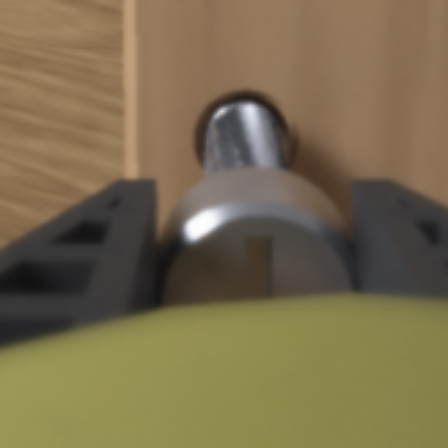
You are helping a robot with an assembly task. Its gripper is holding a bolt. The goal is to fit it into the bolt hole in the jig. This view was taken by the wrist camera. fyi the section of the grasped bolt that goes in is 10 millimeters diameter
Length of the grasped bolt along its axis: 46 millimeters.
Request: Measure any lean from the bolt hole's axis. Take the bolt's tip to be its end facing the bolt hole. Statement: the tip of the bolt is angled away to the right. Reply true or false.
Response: false

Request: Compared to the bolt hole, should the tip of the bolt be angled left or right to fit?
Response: Right.

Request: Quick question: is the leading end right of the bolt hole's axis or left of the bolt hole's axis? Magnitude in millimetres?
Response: Left, 0.2 mm

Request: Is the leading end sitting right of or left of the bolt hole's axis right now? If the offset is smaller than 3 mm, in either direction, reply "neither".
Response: neither

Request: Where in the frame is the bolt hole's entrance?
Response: (246, 140)

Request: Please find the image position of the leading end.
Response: (244, 138)

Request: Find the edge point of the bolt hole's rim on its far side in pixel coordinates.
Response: (245, 183)

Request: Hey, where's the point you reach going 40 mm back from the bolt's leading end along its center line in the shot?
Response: (255, 276)

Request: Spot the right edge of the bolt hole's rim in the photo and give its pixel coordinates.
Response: (290, 141)

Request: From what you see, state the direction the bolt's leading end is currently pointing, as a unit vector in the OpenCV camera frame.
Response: [0.00, -0.16, 0.99]

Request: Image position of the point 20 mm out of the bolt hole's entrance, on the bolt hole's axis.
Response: (244, 200)

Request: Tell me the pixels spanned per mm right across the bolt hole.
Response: 7.8

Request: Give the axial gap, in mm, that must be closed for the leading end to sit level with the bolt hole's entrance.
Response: 0.3 mm

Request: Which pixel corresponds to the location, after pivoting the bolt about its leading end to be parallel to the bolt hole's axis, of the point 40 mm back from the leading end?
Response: (240, 277)

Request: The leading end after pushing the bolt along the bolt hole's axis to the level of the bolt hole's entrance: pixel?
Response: (244, 137)
